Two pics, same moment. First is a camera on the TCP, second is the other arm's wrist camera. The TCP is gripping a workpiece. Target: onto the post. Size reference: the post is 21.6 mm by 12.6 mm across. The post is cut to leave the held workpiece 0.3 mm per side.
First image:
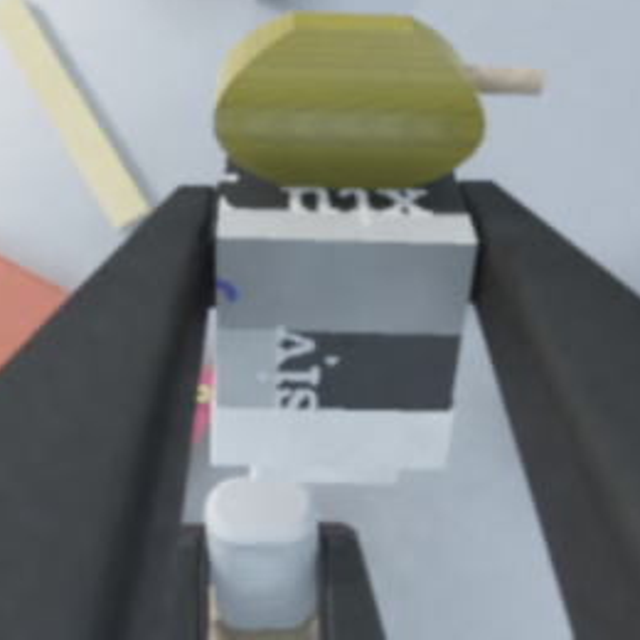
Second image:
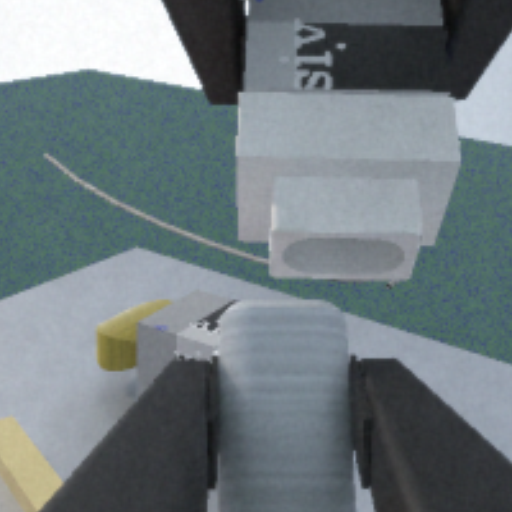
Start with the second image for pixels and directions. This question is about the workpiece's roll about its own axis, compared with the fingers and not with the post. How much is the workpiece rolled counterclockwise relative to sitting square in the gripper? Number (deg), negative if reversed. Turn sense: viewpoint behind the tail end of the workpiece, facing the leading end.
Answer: 0
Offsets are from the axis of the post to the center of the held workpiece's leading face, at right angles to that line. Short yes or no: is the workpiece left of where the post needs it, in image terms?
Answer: No
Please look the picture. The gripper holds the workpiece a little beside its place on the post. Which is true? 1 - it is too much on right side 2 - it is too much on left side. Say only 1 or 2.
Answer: 1
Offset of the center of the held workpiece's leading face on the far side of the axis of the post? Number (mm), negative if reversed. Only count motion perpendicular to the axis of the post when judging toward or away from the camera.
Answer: 5.8
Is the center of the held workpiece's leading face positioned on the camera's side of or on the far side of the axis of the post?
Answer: far side
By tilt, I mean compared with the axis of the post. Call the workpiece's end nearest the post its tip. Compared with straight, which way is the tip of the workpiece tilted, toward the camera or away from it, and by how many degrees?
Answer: Toward the camera, 8°
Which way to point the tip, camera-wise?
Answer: Away from the camera.
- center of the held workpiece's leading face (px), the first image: [322, 443]
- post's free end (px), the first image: [261, 502]
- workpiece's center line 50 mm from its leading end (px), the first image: [337, 224]
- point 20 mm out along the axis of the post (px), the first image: [259, 439]
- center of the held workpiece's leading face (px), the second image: [343, 257]
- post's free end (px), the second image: [282, 307]
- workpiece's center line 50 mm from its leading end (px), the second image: [337, 48]
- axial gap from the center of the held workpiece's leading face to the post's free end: 11.1 mm
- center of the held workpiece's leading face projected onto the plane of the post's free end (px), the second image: [346, 316]
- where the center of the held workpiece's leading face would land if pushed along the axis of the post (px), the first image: [321, 477]
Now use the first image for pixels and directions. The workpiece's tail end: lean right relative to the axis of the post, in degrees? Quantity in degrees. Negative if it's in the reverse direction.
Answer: 2
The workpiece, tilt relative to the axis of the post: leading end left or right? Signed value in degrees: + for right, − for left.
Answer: -2
